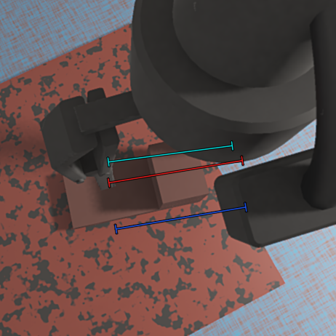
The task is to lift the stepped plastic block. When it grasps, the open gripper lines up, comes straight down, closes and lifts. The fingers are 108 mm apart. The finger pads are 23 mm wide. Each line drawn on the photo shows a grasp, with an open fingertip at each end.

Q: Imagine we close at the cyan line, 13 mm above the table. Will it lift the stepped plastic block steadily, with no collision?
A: Yes
